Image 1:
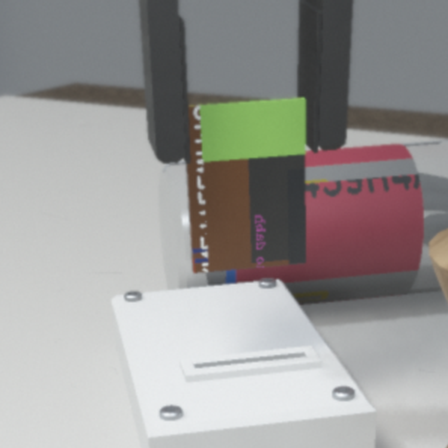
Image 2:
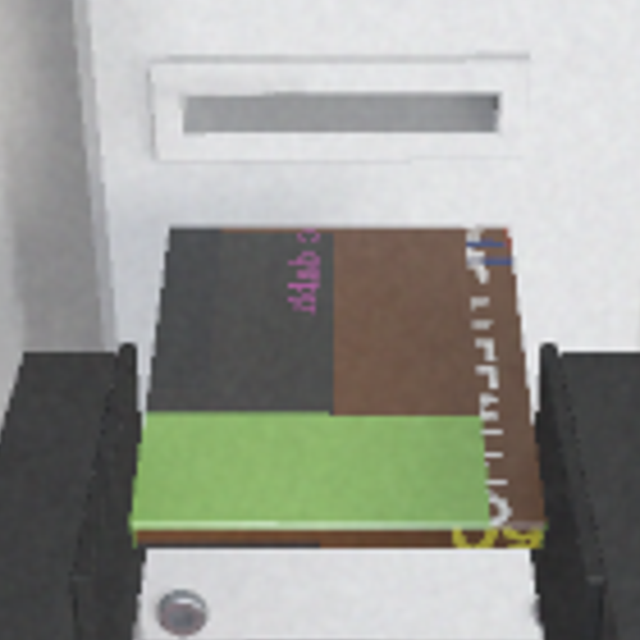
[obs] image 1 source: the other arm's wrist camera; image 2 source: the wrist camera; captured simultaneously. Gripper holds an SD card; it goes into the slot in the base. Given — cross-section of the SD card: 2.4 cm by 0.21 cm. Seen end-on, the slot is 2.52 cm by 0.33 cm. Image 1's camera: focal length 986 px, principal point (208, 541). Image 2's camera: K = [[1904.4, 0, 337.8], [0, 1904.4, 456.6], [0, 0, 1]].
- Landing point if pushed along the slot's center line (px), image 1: (250, 359)
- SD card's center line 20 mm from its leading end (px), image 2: (338, 410)
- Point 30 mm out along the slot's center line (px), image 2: (339, 305)

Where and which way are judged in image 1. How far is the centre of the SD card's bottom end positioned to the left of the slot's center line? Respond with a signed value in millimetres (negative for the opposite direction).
0.0
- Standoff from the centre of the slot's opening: 20.6 mm
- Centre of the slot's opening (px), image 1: (250, 359)
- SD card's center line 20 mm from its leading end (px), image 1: (245, 167)
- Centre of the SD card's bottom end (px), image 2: (339, 236)
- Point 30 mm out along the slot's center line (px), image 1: (248, 222)
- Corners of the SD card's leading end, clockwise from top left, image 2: (169, 224), (509, 224), (507, 249), (171, 249)

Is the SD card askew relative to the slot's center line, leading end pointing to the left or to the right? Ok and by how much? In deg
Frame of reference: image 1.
Right, 1 degree
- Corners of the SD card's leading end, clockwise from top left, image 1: (191, 271), (303, 261), (306, 263), (193, 273)
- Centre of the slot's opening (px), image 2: (339, 115)
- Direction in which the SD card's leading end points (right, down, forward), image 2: [0.00, -0.64, 0.77]
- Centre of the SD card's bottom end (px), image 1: (249, 267)
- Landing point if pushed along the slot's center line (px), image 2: (339, 113)

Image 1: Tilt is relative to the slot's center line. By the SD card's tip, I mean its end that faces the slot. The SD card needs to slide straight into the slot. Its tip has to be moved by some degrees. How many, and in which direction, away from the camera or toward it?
5 degrees, away from the camera.

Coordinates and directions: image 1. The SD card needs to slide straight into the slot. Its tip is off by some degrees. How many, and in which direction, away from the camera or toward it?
5 degrees, toward the camera.
